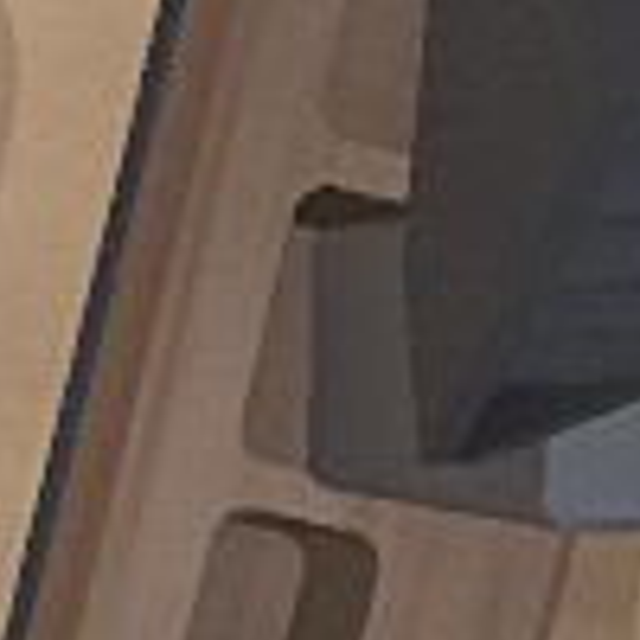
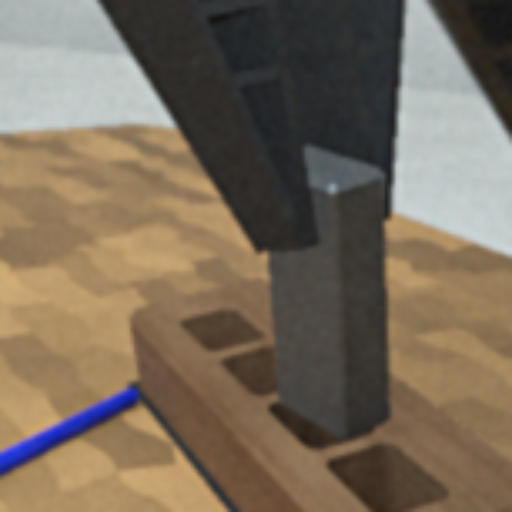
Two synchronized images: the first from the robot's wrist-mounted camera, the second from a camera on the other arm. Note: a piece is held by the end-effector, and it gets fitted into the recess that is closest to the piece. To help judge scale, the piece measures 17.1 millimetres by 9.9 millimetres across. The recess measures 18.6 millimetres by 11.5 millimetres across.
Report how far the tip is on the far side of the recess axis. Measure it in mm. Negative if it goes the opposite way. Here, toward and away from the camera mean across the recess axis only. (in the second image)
-0.1
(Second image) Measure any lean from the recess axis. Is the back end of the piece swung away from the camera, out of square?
No
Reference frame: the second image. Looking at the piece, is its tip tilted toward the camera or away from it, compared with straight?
away
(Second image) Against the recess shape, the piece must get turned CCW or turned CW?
CW
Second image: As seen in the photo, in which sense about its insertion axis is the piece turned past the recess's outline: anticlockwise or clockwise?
anticlockwise
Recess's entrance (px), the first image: (350, 337)
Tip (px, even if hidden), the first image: (382, 357)
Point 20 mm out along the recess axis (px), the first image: (468, 309)
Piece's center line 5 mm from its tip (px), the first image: (408, 358)
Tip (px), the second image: (334, 412)
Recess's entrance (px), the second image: (319, 418)
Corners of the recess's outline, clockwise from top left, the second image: (262, 405), (327, 387), (380, 432), (311, 453)
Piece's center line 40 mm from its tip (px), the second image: (320, 165)
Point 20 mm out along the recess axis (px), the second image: (307, 298)
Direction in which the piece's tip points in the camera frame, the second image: [0.06, 0.88, 0.47]
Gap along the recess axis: 0.8 mm
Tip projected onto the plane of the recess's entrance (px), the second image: (334, 417)
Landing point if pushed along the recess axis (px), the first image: (377, 358)
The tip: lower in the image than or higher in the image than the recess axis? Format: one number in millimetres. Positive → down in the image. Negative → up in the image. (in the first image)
1.7
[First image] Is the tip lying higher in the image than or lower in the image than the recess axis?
Lower
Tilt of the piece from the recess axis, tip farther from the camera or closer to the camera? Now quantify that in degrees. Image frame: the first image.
Farther, 2°
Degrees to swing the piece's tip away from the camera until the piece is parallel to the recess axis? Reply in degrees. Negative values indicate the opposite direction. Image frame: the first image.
-2
